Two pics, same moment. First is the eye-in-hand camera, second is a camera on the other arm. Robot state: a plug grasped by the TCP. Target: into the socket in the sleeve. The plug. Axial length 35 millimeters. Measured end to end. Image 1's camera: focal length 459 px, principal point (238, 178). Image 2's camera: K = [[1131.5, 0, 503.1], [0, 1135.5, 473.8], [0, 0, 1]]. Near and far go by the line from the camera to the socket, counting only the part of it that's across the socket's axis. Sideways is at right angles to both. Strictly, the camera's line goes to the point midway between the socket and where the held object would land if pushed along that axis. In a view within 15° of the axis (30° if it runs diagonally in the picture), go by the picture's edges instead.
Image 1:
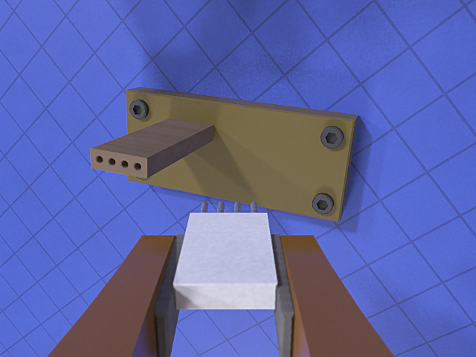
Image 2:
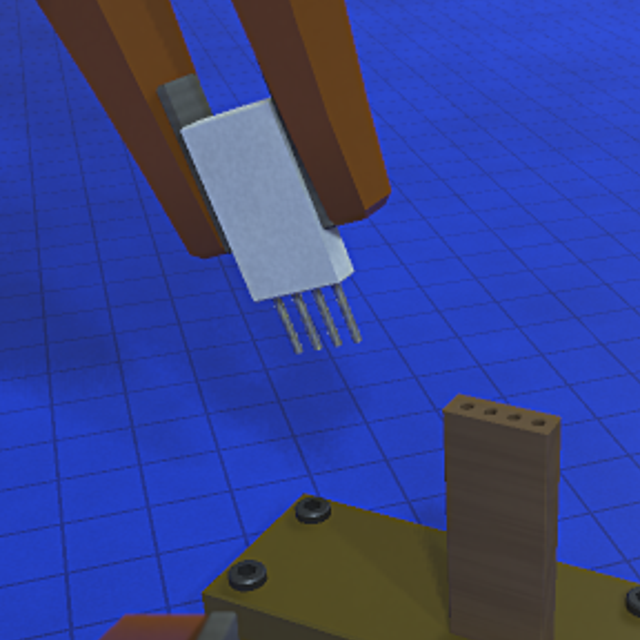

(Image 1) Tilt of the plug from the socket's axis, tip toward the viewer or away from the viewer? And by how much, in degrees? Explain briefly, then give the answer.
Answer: Tip at (229, 204)
30 mm back along its center line: (226, 280)
If it were straight, that would be at (161, 270)
The difference has a component of 41.0 px toward the viewer
At about 5.21 px/mm, that's 41.0 / 5.21 = 7.9 mm
Its rear end leans asin(7.9 / 30) = 15° that way, so its tip points away from the viewer
So: away, 15°
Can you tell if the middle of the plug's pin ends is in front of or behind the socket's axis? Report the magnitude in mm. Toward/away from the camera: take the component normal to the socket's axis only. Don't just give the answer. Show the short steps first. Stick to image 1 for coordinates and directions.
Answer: Image 1: tip at (229, 204), socket at (118, 163)
Image 2: tip at (328, 347), socket at (501, 413)
Let g be the gap along the axis, d the offset away from image 1's camera, and s the offset downward in image 1
s ≈ 21.4 mm
In image 1 it looks -17.1 mm out along the axis: 0.62 g + 0.78 d - 0.12 s = -17.1
In image 2 it looks -25.3 mm across the axis (right is positive): 0.96 d - 0.26 s = -25.3
Solving: g = 2.4 mm, d = -20.6 mm
So: in front, 20.6 mm
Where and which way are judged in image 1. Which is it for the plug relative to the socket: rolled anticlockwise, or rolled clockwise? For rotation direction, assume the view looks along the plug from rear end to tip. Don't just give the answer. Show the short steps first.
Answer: Across its tip, its midline runs from (202, 204) to (256, 204)
Matched to the socket, that would run from (202, 202) to (256, 205)
So it's rolled about 4° anticlockwise
So: anticlockwise
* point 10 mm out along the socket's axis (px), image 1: (91, 175)
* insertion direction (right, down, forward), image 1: [0.34, -0.30, 0.89]
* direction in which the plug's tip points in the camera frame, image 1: [0.00, -0.34, 0.94]
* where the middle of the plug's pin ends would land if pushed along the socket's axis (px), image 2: (329, 360)
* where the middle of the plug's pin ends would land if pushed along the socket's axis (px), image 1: (233, 200)
